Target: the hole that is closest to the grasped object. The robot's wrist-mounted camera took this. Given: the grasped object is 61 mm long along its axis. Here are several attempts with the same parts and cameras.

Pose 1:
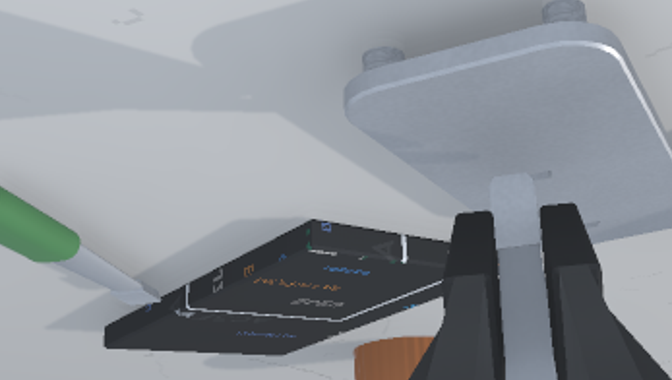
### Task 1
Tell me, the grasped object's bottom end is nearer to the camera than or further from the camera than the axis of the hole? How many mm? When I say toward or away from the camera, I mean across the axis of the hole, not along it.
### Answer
nearer, 8.7 mm
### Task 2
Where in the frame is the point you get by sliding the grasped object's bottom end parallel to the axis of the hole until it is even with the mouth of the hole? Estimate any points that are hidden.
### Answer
(508, 158)

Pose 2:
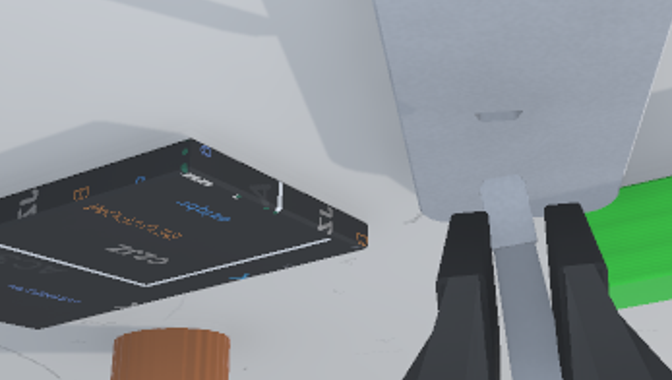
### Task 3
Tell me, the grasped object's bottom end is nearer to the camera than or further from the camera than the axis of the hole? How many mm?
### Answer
further, 5.6 mm
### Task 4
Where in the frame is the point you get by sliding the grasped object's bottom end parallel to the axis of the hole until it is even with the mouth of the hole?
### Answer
(497, 134)

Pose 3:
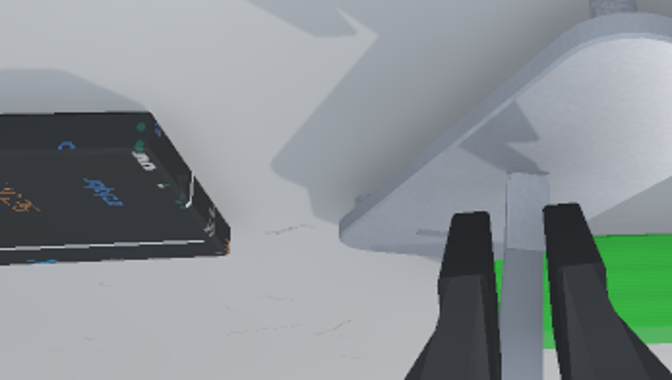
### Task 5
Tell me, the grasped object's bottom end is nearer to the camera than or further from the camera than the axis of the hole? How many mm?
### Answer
0.0 mm
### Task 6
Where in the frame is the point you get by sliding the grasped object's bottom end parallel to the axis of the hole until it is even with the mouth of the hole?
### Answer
(526, 172)

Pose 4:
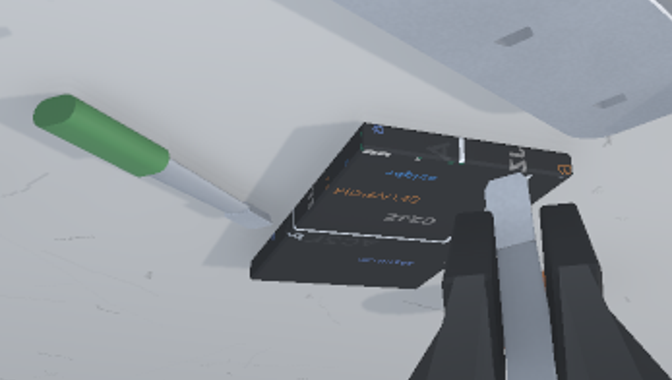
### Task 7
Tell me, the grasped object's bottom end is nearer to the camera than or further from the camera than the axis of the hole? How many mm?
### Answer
nearer, 0.7 mm
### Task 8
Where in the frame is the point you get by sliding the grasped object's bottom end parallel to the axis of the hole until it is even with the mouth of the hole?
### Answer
(494, 36)

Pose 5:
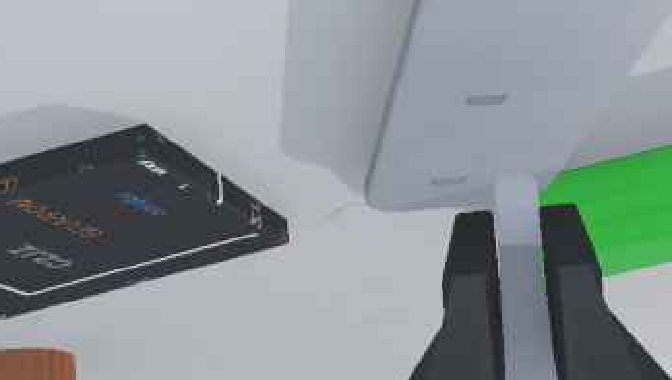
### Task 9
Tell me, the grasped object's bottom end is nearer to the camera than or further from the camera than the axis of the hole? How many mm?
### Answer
further, 0.3 mm
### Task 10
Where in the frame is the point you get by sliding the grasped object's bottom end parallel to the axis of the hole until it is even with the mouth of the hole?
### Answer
(495, 99)
